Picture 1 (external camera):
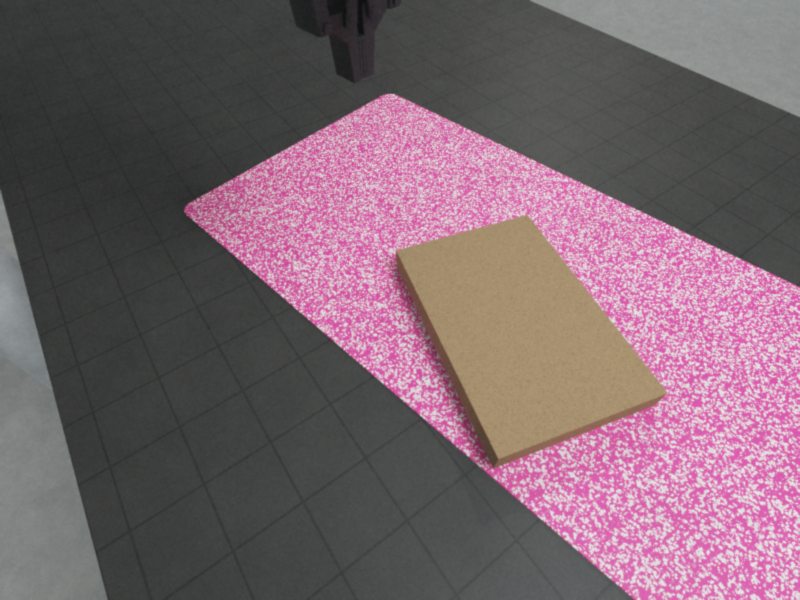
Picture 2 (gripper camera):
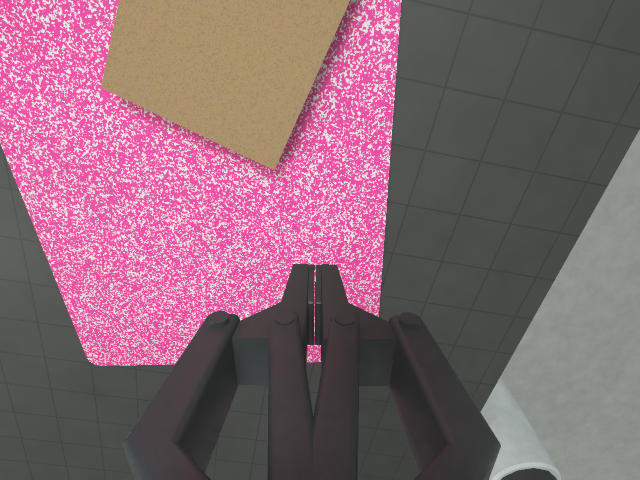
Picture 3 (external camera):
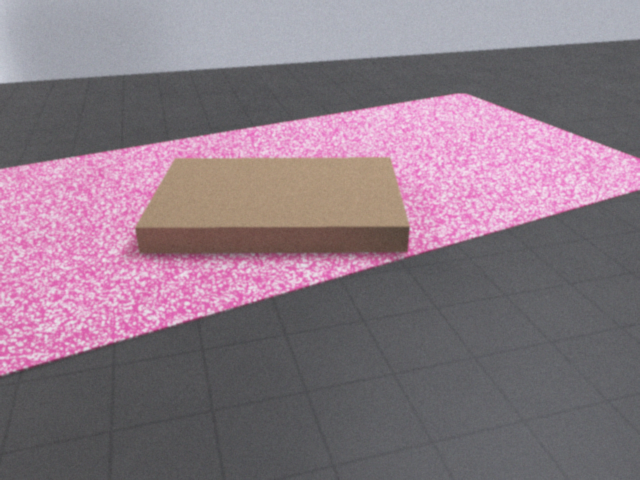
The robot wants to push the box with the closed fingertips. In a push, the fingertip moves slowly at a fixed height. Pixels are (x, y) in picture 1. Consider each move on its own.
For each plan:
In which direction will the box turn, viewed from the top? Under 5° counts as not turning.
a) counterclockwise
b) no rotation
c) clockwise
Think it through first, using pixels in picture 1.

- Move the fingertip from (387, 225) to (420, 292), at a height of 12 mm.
Center of mass: (513, 320)
Looking along the push, its line passes 58 mm right of the center of mass.
Pushing on the right turns it counterclockwise.
Answer: a

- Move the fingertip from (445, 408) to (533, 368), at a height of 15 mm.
Center of mass: (513, 320)
Looking along the push, its line passes 43 mm right of the center of mass.
Pushing on the right turns it counterclockwise.
Answer: a

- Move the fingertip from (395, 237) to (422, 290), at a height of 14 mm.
Center of mass: (513, 320)
Looking along the push, its line passes 57 mm right of the center of mass.
Pushing on the right turns it counterclockwise.
Answer: a

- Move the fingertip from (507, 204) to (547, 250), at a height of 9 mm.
Center of mass: (513, 320)
Looking along the push, its line passes 70 mm left of the center of mass.
Pushing on the left turns it clockwise.
Answer: c

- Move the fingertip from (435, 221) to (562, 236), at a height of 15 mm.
Center of mass: (513, 320)
Looking along the push, its line passes 96 mm left of the center of mass.
Pushing on the left turns it clockwise.
Answer: c

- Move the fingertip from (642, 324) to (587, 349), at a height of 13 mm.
Center of mass: (513, 320)
Looking along the push, its line passes 46 mm left of the center of mass.
Pushing on the left turns it clockwise.
Answer: c

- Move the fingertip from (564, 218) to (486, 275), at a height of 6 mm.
Center of mass: (513, 320)
Looking along the push, its line passes 47 mm right of the center of mass.
Pushing on the right turns it counterclockwise.
Answer: a

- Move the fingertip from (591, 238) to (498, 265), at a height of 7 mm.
Center of mass: (513, 320)
Looking along the push, its line passes 58 mm right of the center of mass.
Pushing on the right turns it counterclockwise.
Answer: a
